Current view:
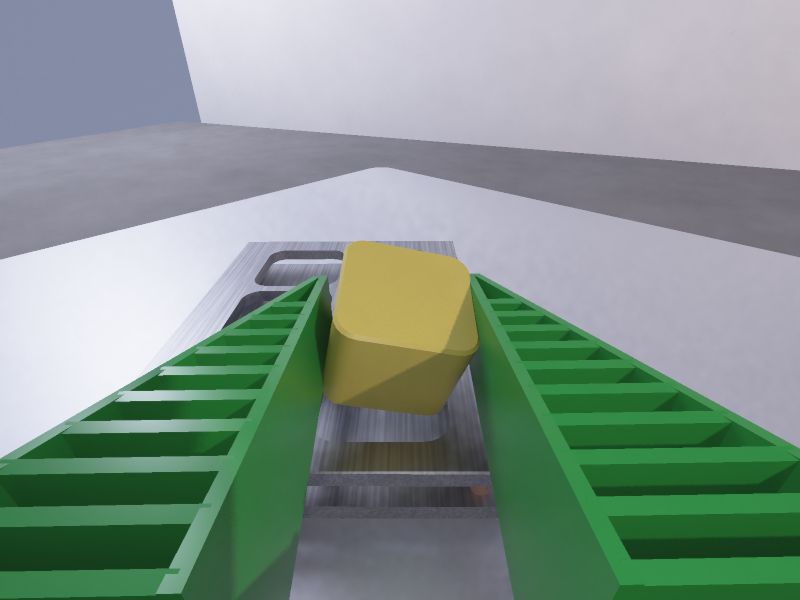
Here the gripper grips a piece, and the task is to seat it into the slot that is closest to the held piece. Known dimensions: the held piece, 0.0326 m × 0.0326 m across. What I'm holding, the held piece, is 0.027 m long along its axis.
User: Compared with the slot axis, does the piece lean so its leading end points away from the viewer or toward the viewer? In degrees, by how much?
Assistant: 16 deg away

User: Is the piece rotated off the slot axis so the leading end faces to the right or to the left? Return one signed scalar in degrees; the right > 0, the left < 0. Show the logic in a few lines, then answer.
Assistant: Leading end at (385, 359)
20 mm back along its center line: (401, 311)
If it were straight, that would be at (383, 297)
The difference has a component of 17.4 px to the right
At about 4.0 px/mm, that's 17.4 / 4.0 = 4.4 mm
Its rear end leans asin(4.4 / 20) = 13° that way, so its leading end points to the left
Final answer: -13

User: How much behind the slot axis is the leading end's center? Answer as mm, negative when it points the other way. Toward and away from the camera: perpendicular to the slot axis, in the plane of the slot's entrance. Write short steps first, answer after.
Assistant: Leading end at (385, 359), slot at (382, 390)
Gap along the axis ≈ 7.9 mm
Pushed straight in, it lands at (386, 380)
Its miss has a component of 10.0 px away from the viewer
Scale that way ≈ 2.42 px/mm
Offset = 10.0 / 2.42 = 4.1 mm
Final answer: 4.1

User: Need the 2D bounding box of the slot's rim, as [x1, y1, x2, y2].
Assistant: [307, 351, 452, 441]

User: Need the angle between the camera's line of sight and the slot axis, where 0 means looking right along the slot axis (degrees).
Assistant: 47

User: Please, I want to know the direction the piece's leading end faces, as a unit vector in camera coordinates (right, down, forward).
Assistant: [-0.22, 0.68, 0.70]
